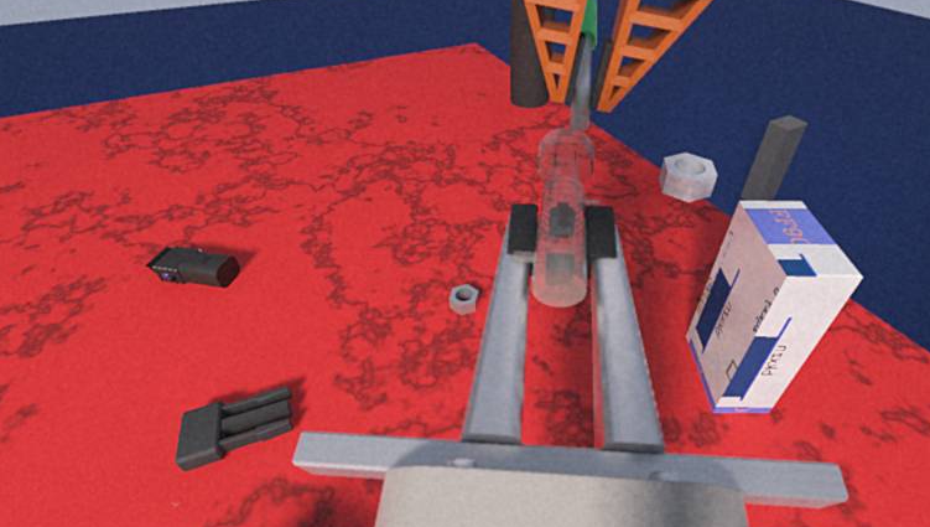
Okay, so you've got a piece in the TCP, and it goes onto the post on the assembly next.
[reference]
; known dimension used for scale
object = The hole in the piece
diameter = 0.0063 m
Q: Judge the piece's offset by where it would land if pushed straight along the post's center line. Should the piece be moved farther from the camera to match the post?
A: No
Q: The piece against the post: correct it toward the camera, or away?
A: toward the camera
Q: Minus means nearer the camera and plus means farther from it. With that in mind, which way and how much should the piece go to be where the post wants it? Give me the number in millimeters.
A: -3.5 mm
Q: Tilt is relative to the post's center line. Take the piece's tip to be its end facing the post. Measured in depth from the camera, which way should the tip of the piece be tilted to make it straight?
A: Toward the camera
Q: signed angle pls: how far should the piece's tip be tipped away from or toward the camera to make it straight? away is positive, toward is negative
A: -3°
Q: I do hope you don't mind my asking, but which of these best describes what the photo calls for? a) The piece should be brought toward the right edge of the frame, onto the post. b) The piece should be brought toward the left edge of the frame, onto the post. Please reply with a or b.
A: a
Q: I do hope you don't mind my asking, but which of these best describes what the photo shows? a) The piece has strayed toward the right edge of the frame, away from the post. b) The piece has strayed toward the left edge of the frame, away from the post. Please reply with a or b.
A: b
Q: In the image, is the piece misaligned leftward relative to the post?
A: Yes
